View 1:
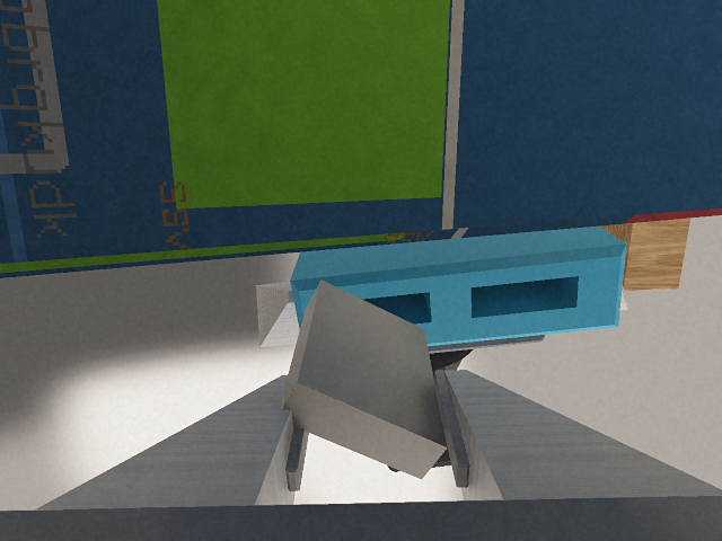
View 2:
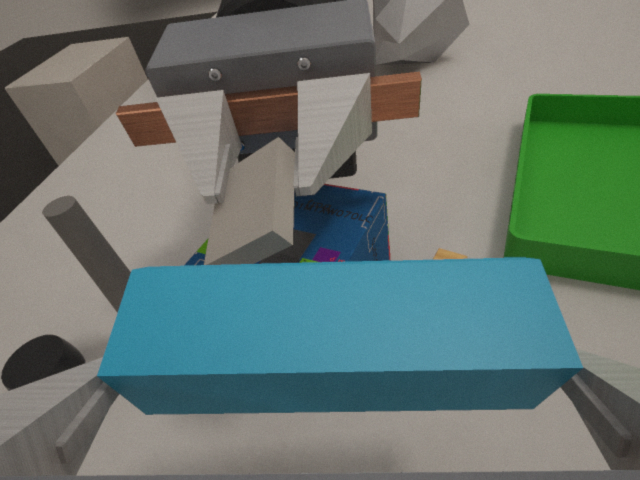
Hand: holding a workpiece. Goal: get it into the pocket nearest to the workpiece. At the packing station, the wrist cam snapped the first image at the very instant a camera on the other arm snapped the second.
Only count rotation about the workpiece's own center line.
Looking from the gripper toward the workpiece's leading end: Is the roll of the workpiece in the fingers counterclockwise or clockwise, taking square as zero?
Clockwise
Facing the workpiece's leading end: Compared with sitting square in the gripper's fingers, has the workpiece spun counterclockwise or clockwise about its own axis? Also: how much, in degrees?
Counterclockwise, 30°
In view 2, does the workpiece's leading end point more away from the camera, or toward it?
Toward
